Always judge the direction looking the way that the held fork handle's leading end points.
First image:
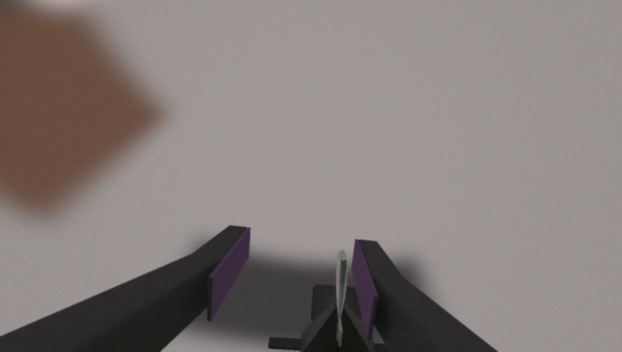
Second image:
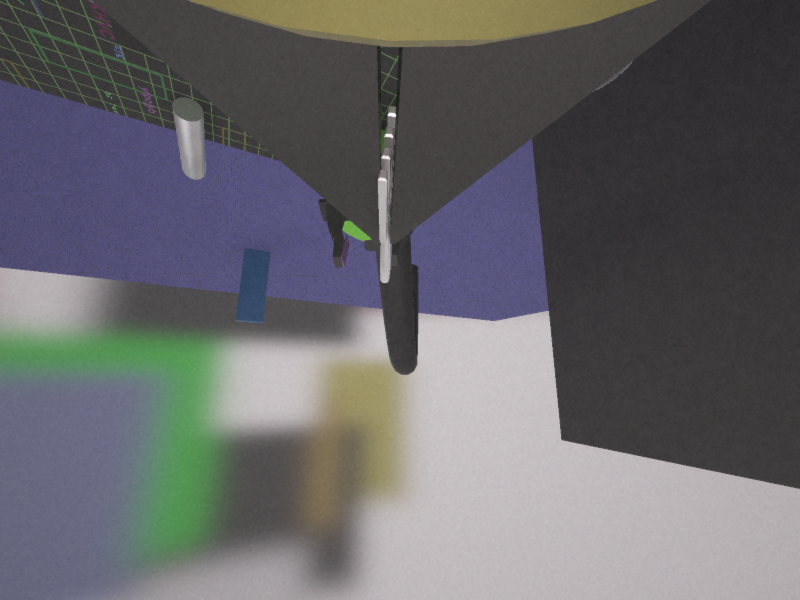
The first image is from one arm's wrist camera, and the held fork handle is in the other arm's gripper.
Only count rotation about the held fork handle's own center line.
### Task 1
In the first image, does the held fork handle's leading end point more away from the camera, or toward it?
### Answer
Toward
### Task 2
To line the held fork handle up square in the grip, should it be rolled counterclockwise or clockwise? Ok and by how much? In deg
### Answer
Counterclockwise, 6°
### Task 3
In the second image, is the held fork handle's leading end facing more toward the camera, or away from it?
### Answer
Away
